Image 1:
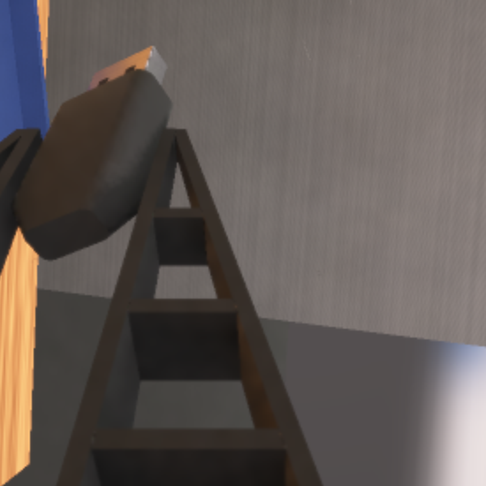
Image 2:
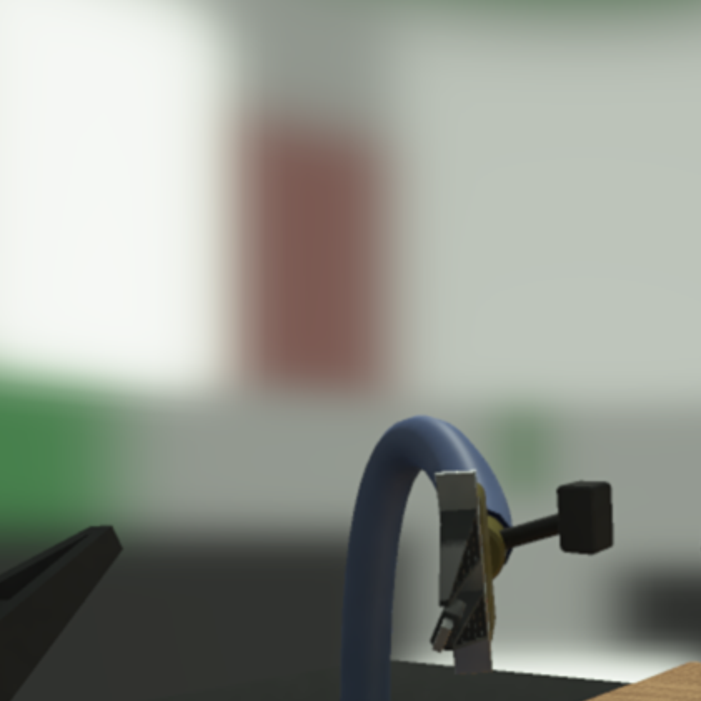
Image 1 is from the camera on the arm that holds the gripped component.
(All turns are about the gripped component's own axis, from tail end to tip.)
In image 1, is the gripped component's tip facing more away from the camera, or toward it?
Away

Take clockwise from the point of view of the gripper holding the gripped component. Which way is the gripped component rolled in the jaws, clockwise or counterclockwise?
Counterclockwise
